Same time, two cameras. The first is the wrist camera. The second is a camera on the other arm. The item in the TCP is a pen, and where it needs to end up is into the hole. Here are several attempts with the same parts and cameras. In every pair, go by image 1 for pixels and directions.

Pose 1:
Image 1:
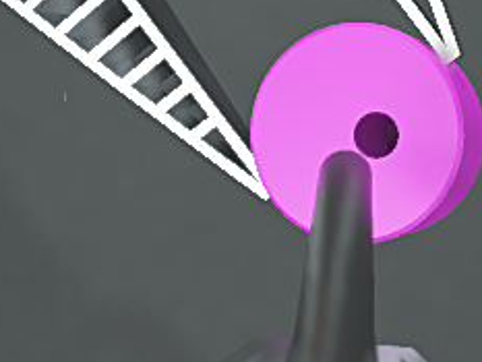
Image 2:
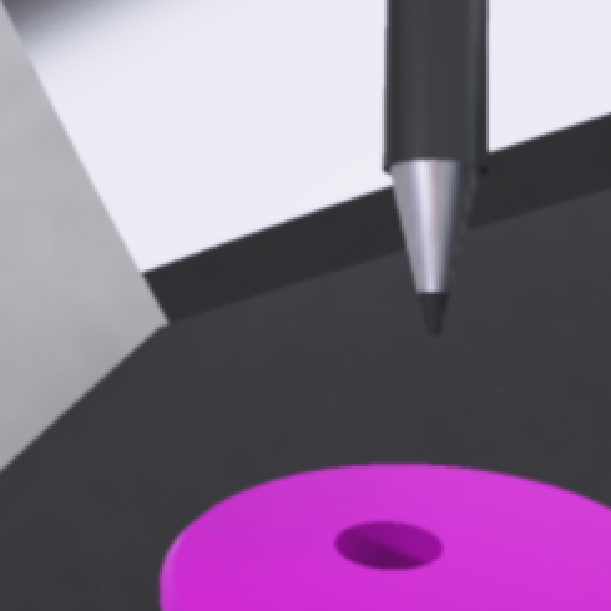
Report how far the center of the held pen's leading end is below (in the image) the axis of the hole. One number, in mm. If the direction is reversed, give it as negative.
4

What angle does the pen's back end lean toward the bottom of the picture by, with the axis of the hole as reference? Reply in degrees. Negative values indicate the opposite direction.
14.5

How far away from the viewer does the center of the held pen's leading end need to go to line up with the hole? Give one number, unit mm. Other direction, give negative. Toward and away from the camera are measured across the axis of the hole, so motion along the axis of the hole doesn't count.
0

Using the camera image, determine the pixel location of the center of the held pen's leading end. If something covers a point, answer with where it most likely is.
x=346, y=154

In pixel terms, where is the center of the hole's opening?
x=376, y=135

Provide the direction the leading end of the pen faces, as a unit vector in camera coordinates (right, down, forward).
[0.02, -0.21, 0.98]

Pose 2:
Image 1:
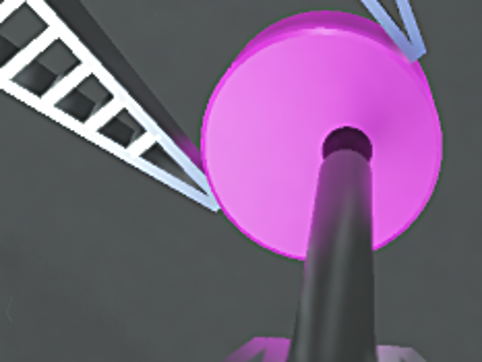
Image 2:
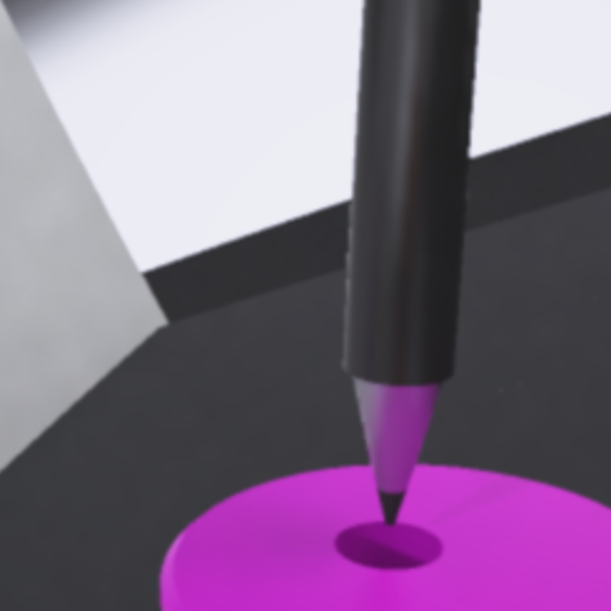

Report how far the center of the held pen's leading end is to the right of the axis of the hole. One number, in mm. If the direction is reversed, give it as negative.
0

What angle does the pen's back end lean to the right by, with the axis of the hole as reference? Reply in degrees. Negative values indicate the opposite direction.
0.0

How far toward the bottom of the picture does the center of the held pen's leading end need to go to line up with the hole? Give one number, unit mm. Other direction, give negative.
0

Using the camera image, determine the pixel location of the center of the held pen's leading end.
x=346, y=154

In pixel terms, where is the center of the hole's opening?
x=347, y=151

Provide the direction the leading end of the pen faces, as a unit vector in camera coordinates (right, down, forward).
[0.02, -0.21, 0.98]

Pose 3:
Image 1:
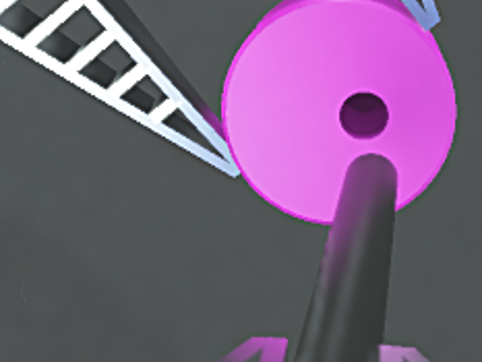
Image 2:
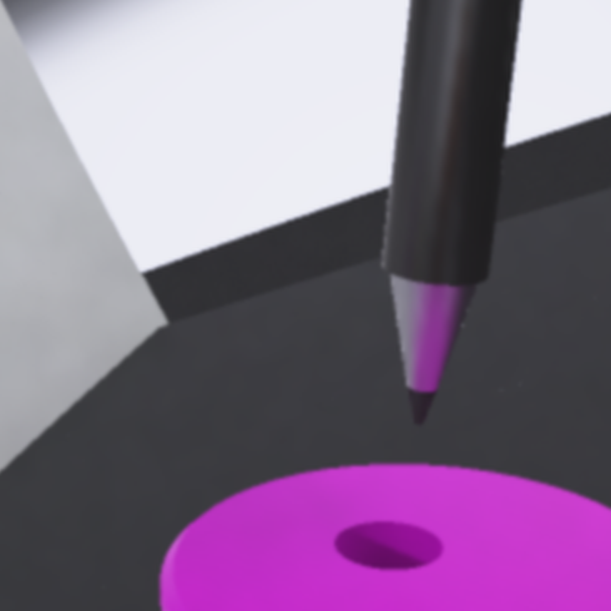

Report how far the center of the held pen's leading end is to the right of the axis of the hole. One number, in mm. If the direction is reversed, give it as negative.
2

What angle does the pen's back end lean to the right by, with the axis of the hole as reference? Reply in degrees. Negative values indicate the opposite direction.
-3.2

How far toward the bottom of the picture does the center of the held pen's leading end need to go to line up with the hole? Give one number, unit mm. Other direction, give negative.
-6

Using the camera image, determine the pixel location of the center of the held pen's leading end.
x=375, y=157

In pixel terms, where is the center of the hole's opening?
x=363, y=115

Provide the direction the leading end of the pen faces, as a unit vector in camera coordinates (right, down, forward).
[0.07, -0.20, 0.98]

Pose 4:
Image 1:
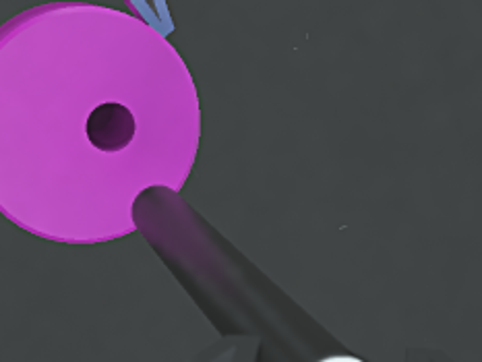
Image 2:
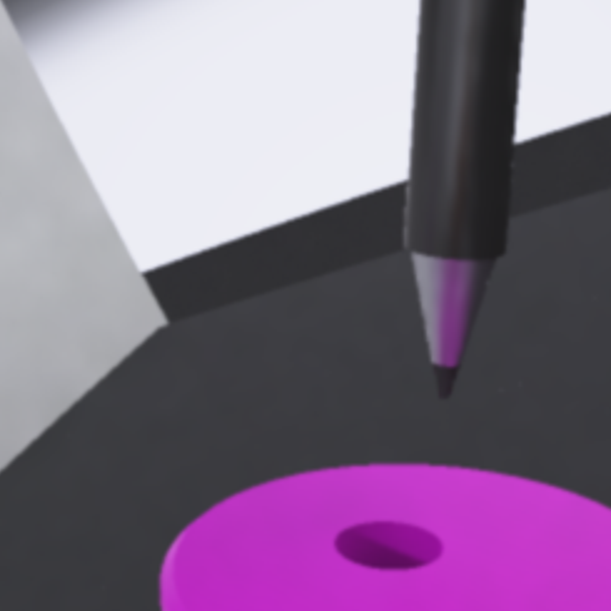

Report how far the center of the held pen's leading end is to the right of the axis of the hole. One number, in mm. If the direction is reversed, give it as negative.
4

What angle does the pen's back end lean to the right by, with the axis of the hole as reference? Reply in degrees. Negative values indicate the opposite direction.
0.0

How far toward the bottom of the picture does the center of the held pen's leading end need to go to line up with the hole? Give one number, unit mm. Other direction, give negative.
-12

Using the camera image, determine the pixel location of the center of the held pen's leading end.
x=141, y=193

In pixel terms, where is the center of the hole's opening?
x=110, y=127

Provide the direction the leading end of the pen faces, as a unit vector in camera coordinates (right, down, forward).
[-0.38, -0.13, 0.92]
